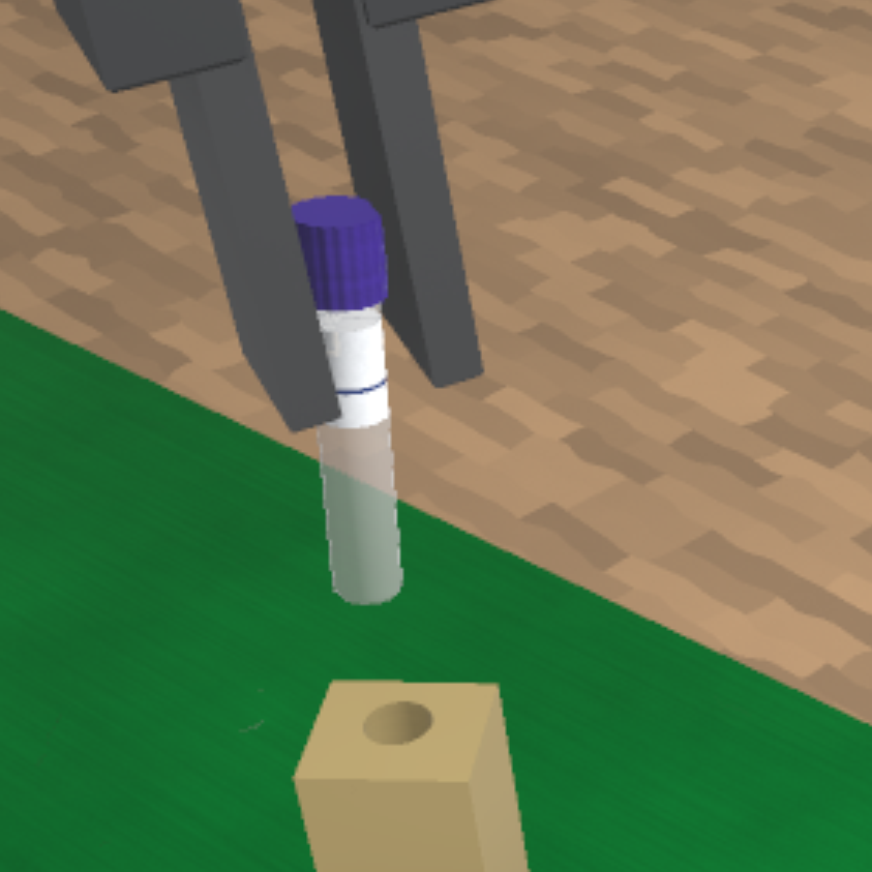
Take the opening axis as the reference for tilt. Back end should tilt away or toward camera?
toward
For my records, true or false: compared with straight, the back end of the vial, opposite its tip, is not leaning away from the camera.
False
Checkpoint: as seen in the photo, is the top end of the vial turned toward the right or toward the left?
right
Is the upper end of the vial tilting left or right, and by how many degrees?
Right, 5 degrees
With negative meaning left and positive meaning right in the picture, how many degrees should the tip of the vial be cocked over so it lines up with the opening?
5°
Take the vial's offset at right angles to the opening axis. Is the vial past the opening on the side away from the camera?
Yes
